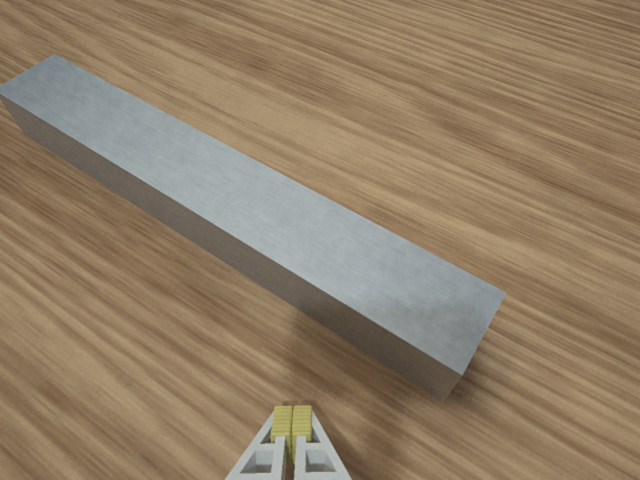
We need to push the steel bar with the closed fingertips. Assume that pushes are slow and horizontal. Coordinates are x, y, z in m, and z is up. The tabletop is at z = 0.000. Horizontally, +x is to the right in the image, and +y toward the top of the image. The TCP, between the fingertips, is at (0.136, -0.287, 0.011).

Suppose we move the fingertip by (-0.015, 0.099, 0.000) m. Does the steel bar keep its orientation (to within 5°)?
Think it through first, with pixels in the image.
The push goes from (293, 420) to (269, 208).
In the image, it goes mostly up.
The center of mass is at (213, 196). Projected to the push's height, it's at (215, 202).
The push's line passes right of the center of mass.
Pushing up, right of the center of mass, turns it counterclockwise.
Answer: No
